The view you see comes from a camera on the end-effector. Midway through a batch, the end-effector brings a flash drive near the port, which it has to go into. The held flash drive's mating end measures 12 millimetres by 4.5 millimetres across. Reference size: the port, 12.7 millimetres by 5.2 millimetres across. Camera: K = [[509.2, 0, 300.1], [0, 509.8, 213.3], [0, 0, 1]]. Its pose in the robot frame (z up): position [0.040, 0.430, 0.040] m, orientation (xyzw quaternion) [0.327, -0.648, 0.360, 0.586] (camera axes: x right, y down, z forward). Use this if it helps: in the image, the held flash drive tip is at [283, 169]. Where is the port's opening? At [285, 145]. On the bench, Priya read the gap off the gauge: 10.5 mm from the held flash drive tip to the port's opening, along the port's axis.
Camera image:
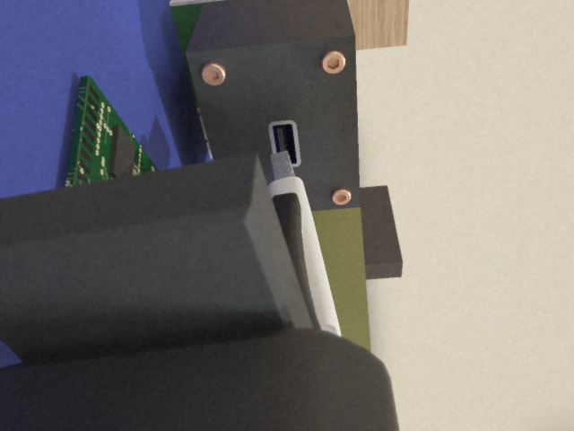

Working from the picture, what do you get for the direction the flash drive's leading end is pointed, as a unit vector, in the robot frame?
[0.30, -0.94, -0.14]
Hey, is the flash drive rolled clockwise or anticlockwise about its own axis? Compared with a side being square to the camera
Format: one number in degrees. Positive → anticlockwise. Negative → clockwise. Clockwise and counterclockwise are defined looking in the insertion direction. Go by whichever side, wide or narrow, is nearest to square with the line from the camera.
+4
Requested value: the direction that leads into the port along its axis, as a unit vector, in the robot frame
[0.16, -0.99, 0.00]
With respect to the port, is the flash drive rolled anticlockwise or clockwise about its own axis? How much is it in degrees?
Anticlockwise, 6°
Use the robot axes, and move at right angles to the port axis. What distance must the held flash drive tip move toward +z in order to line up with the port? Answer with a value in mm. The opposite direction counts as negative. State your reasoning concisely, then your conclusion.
Move to the right ≈ 0.3 mm, along [-0.13, -0.02, 0.99]
Move further from the camera ≈ -0.2 mm, along [-0.98, -0.16, -0.13]
z: 0.3 × 0.99 + -0.2 × -0.13 = 0.3 mm
=> +0.3
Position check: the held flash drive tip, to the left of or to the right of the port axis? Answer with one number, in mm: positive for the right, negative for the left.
-0.3
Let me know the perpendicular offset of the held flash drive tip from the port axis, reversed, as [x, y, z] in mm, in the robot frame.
[0.1, 0.0, 0.3]
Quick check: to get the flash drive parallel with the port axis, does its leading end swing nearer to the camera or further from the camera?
Further
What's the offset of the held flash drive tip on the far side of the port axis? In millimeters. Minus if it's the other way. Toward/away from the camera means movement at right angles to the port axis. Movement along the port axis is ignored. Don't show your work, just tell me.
+0.2
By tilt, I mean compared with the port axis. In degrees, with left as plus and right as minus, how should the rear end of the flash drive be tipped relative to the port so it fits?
+9°
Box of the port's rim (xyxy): [272, 123, 297, 165]
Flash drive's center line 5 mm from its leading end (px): [286, 182]
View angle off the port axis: 34°
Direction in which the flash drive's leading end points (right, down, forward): [-0.17, -0.74, 0.65]
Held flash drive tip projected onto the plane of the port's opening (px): [284, 145]
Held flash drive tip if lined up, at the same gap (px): [284, 168]
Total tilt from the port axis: 11°
